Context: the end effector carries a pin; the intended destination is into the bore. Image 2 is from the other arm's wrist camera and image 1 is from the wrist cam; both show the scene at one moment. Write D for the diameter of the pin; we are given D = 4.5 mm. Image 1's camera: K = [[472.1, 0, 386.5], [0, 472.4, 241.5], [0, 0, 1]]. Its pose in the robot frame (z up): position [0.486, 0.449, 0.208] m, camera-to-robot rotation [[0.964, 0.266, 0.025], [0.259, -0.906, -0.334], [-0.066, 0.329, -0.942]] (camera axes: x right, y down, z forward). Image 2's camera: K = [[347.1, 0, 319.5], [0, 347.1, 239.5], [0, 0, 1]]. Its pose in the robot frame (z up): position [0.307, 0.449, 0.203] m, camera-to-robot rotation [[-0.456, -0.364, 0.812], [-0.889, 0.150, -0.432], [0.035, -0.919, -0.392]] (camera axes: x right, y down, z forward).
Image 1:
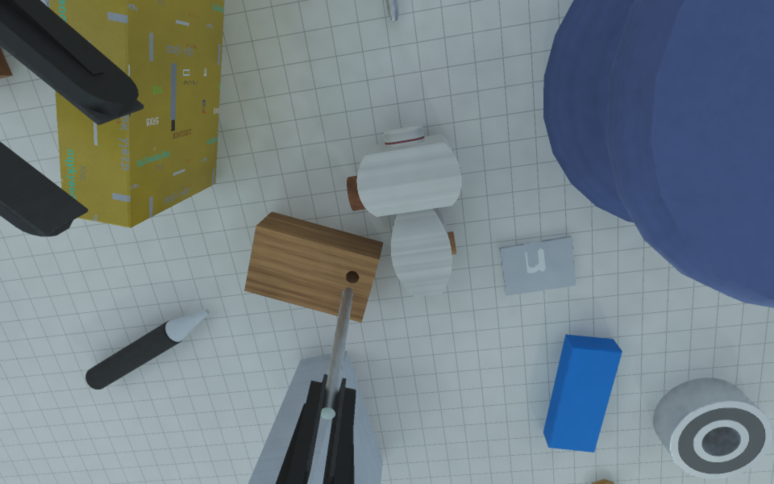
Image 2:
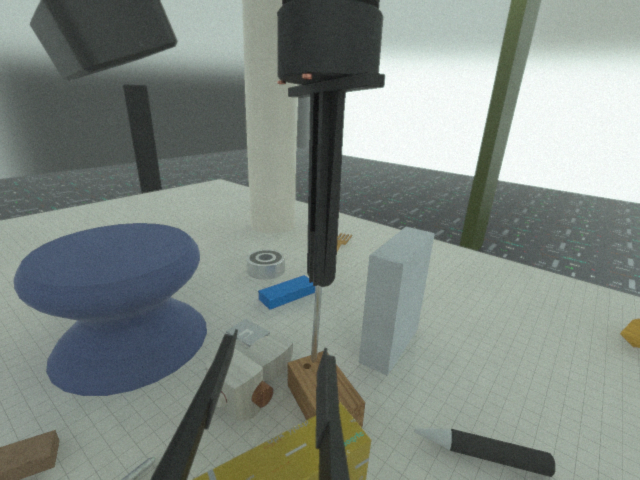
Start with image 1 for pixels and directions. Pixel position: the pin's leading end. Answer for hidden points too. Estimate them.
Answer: (348, 289)
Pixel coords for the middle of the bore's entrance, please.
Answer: (352, 277)
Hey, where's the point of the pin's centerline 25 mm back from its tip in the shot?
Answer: (342, 322)
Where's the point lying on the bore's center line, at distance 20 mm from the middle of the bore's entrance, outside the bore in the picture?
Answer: (345, 297)
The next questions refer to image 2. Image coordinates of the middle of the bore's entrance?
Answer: (306, 366)
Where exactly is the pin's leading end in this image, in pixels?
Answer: (313, 361)
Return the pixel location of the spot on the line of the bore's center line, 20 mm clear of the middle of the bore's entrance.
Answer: (307, 343)
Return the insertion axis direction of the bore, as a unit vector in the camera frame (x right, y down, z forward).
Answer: [-0.04, 0.92, 0.39]
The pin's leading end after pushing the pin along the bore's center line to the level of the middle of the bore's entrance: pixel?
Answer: (313, 364)
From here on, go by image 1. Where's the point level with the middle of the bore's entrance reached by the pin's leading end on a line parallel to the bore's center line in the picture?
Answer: (349, 287)
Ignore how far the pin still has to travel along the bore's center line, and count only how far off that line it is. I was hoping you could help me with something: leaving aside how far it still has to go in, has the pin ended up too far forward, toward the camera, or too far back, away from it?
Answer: back
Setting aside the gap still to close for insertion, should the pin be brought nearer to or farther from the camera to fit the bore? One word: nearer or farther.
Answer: nearer
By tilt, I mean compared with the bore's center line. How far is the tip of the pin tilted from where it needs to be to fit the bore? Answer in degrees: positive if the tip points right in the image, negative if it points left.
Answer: -5°
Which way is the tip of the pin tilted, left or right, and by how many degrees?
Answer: Left, 5 degrees
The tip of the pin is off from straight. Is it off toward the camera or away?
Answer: toward
